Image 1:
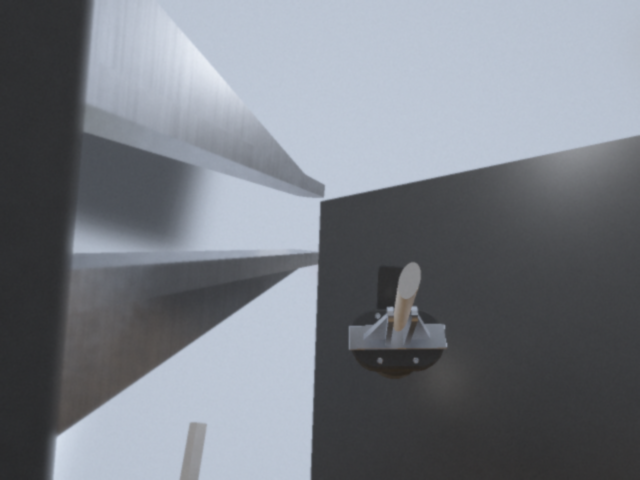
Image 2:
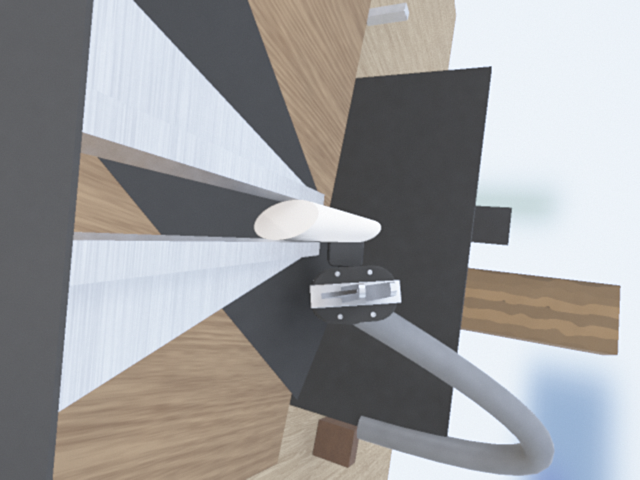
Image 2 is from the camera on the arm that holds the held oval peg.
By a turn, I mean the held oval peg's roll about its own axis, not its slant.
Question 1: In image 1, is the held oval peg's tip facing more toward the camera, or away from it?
toward
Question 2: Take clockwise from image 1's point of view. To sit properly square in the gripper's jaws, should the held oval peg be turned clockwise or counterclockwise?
counterclockwise
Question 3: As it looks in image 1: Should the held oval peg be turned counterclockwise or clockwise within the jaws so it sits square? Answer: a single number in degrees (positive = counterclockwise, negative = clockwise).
19.6
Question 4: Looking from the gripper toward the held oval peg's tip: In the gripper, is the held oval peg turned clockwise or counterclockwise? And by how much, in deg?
19.6° counterclockwise
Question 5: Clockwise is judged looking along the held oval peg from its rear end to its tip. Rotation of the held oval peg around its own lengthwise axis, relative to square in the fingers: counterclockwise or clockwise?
counterclockwise
